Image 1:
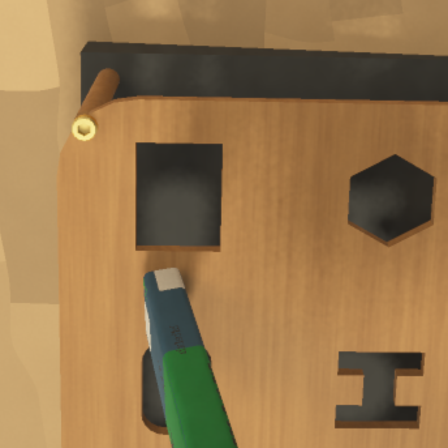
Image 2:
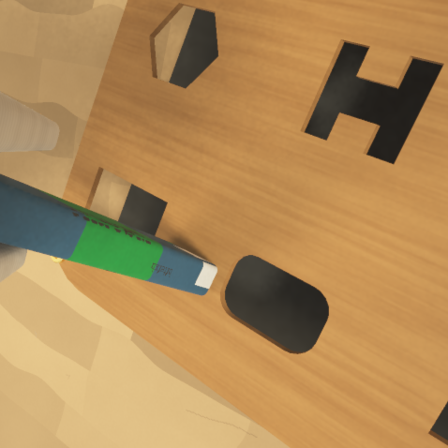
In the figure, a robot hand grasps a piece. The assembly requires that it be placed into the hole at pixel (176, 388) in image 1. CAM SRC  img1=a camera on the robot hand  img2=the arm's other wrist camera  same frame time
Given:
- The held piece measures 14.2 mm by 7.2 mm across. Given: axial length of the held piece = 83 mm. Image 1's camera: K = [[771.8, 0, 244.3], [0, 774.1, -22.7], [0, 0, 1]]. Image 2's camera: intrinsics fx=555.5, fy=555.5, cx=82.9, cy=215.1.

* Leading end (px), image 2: (184, 267)
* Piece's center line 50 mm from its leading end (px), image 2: (34, 216)
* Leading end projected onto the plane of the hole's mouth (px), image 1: (163, 300)
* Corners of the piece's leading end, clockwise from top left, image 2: (165, 240), (219, 267), (204, 297), (151, 268)
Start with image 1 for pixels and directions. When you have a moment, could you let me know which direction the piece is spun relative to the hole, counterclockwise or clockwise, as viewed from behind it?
Counterclockwise
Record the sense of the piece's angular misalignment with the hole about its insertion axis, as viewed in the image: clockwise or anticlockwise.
anticlockwise
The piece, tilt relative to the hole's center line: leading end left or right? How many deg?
Left, 13 degrees
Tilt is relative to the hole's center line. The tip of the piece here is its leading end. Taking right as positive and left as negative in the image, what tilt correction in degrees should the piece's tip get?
13°
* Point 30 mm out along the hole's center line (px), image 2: (190, 325)
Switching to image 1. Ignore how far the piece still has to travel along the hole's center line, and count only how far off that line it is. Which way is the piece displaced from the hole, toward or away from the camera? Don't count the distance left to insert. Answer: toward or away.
toward
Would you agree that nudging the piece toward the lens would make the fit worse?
Yes
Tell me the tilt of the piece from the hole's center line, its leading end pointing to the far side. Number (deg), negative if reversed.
2
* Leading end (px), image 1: (163, 303)
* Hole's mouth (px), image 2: (271, 302)
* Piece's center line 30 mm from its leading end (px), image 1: (192, 411)
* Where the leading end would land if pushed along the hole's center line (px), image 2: (186, 267)
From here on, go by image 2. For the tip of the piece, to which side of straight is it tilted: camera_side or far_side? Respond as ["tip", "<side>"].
["tip", "far_side"]
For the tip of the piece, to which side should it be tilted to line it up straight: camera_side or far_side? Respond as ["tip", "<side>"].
["tip", "camera_side"]
